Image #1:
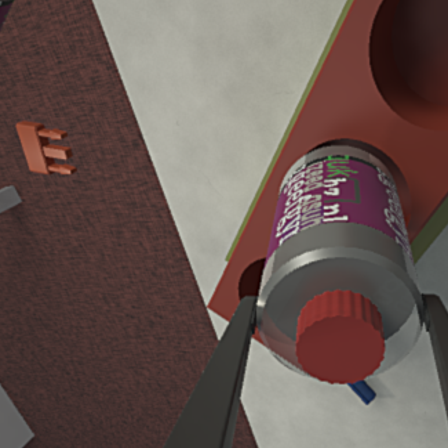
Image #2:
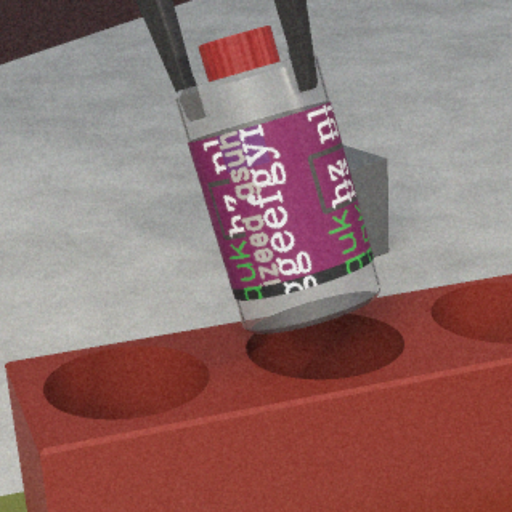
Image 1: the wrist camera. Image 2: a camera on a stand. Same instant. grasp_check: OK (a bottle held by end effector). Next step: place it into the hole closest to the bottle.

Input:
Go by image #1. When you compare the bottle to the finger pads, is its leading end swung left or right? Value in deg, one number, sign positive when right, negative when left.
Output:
0
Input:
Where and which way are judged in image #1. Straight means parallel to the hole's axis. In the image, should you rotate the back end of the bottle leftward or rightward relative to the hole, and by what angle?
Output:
Leftward, 19°
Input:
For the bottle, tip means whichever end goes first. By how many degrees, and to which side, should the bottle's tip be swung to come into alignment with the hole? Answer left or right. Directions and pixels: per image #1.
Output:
19 degrees, right
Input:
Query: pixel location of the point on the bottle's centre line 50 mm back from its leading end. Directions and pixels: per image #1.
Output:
(339, 265)
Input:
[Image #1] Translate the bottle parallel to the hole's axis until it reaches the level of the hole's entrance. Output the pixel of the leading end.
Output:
(348, 189)
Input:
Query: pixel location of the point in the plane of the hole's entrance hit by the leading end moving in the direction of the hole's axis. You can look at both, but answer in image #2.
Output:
(315, 350)
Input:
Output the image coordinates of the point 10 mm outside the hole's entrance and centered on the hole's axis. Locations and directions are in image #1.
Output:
(342, 211)
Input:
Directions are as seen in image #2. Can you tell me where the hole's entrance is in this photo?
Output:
(325, 344)
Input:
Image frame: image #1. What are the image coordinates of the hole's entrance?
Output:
(349, 202)
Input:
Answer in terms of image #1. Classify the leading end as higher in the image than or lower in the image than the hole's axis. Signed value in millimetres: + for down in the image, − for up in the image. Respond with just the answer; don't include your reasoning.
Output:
-5.6
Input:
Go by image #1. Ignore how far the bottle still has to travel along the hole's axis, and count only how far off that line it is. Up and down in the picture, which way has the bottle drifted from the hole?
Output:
Up
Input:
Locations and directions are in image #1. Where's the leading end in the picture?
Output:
(338, 203)
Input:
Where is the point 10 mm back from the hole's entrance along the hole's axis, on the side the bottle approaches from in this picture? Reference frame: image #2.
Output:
(324, 318)
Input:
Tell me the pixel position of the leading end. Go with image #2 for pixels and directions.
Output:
(313, 312)
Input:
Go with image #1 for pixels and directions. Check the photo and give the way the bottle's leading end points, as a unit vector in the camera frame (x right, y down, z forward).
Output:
[0.02, -0.60, 0.80]
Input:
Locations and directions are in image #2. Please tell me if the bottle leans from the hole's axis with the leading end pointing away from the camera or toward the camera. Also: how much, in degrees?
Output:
Toward, 13°
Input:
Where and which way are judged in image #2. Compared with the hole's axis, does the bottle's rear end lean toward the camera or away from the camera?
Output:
Away
